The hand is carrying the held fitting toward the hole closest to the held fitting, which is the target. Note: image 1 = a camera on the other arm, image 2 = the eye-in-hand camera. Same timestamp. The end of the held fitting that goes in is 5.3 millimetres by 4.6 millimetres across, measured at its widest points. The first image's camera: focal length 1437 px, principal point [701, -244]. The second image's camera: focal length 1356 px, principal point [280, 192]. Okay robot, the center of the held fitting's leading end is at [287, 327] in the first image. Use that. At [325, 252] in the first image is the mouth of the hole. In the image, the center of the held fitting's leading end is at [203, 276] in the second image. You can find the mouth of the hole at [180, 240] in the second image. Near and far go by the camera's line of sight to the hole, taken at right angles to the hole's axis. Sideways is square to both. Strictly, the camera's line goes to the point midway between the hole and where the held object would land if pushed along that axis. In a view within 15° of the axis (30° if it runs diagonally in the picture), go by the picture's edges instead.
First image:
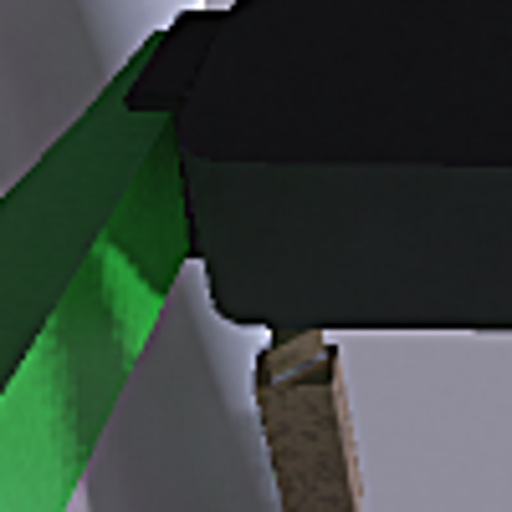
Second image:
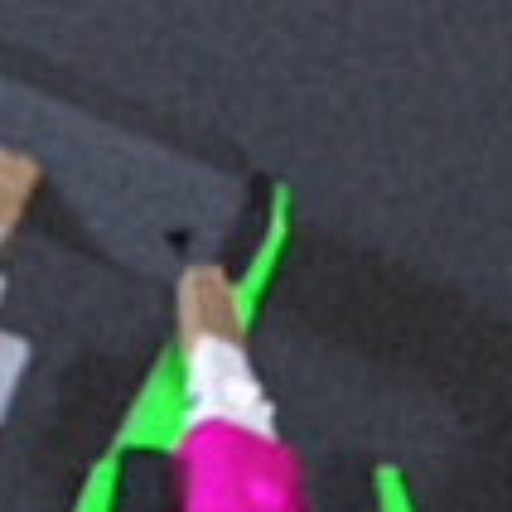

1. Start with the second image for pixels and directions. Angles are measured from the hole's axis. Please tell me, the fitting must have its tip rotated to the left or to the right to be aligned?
To the right.
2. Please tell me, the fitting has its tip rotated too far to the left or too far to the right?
Too far to the left.
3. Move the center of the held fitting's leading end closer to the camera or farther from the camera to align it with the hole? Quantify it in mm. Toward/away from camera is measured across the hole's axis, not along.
closer, 1.4 mm
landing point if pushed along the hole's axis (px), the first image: [274, 251]
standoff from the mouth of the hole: 10.4 mm
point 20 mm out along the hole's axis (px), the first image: [346, 394]
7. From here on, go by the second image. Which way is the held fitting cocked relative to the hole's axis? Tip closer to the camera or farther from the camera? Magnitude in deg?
farther, 7°
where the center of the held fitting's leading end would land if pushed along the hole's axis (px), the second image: [206, 251]
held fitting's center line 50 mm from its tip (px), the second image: [221, 397]
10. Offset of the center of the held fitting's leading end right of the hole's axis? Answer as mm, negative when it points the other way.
4.5
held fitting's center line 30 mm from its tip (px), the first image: [320, 481]
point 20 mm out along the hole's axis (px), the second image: [172, 290]
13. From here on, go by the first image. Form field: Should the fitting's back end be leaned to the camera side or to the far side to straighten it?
The back end should be leaned 8° to the camera side.
